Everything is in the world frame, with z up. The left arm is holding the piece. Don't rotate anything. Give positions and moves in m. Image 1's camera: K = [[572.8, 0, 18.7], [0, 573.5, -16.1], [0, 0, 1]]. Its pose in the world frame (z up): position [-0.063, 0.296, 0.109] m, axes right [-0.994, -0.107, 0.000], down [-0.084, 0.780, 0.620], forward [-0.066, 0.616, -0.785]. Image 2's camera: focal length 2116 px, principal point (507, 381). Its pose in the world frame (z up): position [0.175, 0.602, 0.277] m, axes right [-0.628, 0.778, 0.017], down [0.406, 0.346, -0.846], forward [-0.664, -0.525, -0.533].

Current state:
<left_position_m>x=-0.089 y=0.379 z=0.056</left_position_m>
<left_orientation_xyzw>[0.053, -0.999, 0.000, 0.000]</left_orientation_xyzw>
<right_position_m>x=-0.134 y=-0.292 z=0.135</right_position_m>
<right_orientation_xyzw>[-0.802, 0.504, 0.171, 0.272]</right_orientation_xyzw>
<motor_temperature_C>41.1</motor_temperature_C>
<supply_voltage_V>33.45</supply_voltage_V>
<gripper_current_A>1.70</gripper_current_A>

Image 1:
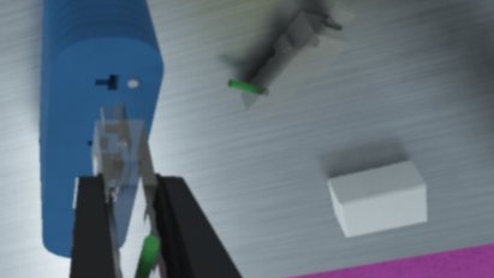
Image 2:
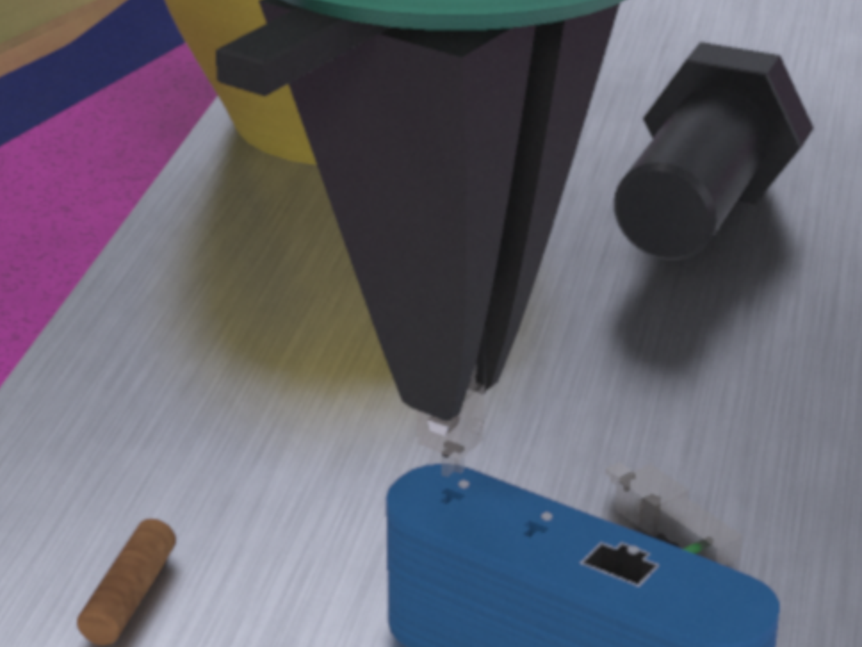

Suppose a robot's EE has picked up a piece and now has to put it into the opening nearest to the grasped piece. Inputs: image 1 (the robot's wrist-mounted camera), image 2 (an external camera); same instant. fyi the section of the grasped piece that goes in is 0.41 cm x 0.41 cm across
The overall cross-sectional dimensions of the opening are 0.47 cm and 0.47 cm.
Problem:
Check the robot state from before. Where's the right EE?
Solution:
x=-0.134 y=-0.292 z=0.135
